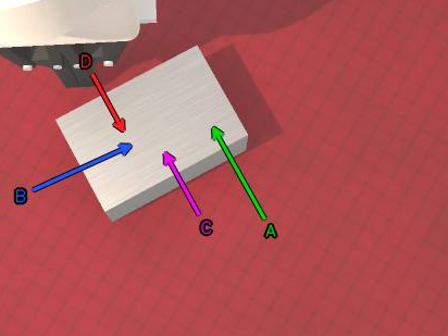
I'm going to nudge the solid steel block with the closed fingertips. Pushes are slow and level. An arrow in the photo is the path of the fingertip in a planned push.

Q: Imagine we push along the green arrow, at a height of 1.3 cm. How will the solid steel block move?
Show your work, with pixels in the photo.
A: The push goes from (264, 218) to (213, 128).
In the photo, it goes mostly up.
The center of mass is at (153, 135).
The push's line passes right of the center of mass.
Pushing up, right of the center of mass, turns it counterclockwise.
Answer: It slides, and turns counterclockwise by about 25° (seen from above).
